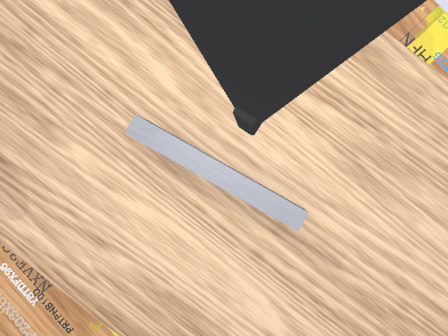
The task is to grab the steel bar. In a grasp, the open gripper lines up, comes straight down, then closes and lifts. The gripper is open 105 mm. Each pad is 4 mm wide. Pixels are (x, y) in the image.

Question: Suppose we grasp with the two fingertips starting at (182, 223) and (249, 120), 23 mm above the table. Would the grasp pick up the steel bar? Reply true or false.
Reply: true
